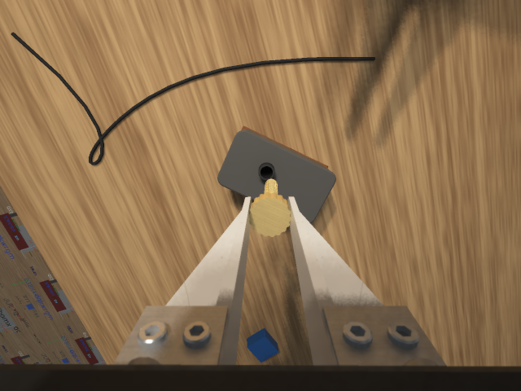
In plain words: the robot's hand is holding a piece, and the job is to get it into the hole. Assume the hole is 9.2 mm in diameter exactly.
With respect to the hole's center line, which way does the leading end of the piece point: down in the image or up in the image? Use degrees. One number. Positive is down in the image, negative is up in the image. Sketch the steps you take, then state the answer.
Leading end at [271, 184]
50 mm back along its center line: [270, 212]
If it were straight, that would be at [273, 207]
The difference has a component of 5.0 px down in the image
At about 2.05 px/mm, that's 5.0 / 2.05 = 2.4 mm
Its back end leans asin(2.4 / 50) = 3° that way, so its leading end points up in the image
Answer: -3
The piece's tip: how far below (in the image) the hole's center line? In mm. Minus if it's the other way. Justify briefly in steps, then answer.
Leading end at [271, 184], hole at [266, 172]
Gap along the axis ≈ 28.6 mm
Pushed straight in, it lands at [270, 176]
Its miss has a component of 3.9 px down in the image
Scale that way ≈ 1.34 px/mm
Offset = 3.9 / 1.34 = 2.9 mm
Answer: +2.9
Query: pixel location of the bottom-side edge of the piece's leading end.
[271, 190]
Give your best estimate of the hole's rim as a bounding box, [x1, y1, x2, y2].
[260, 166, 272, 178]
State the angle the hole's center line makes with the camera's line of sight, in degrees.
10°
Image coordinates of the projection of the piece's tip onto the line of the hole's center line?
[266, 180]
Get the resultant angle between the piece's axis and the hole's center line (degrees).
3°
